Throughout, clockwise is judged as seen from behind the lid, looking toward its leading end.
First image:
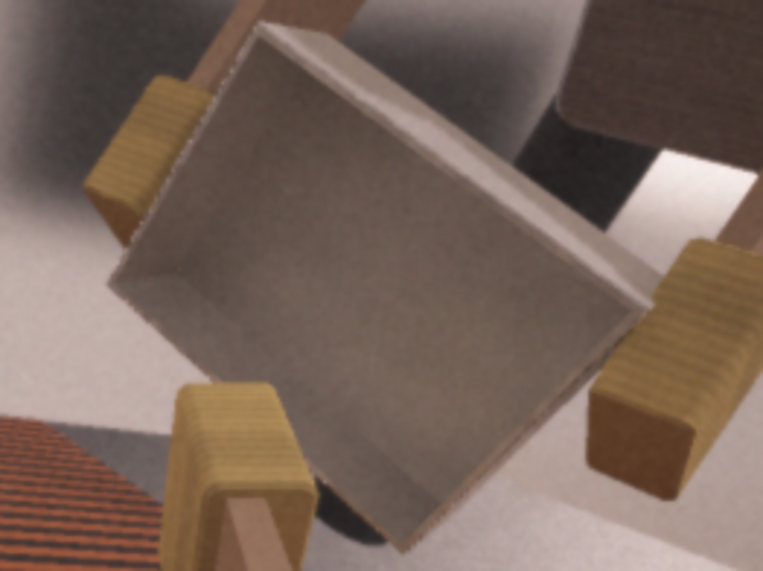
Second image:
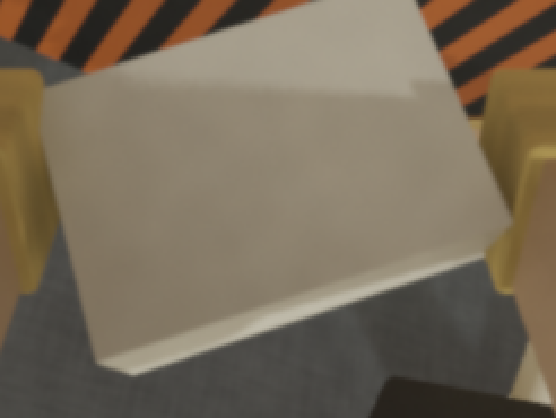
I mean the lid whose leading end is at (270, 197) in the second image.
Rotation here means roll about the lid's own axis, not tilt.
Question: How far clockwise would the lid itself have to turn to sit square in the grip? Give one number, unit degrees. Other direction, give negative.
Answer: 17.9
